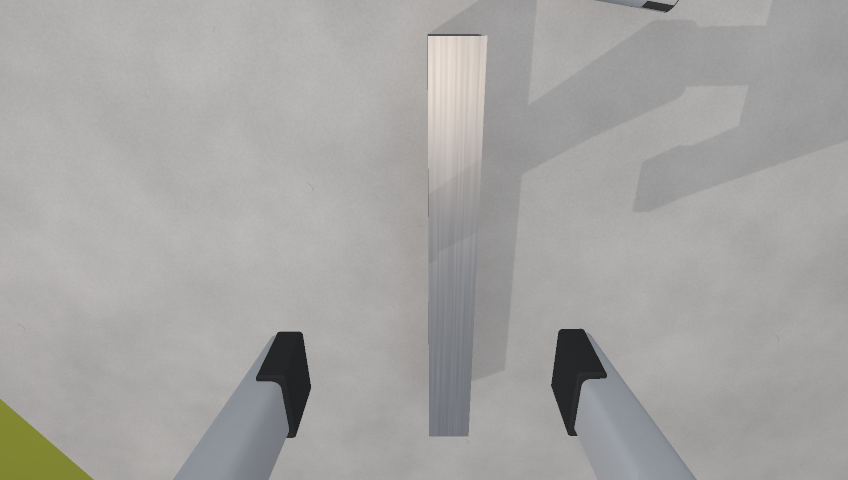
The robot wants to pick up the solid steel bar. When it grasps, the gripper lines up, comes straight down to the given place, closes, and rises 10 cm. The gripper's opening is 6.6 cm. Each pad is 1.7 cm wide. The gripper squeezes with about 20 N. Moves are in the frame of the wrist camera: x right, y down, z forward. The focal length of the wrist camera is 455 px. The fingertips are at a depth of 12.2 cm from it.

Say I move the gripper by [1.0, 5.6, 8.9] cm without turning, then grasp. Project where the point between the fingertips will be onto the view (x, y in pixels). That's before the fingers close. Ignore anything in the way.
[450, 428]

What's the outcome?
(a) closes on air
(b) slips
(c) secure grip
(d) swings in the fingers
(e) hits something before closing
a

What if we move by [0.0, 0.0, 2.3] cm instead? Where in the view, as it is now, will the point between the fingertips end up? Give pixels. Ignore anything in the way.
[429, 340]

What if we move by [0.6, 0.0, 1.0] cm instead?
[450, 350]

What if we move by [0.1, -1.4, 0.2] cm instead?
[434, 306]

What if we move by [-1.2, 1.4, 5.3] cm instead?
[396, 361]

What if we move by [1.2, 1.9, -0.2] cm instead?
[474, 431]

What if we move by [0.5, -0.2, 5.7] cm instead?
[441, 316]

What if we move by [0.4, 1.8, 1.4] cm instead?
[442, 407]
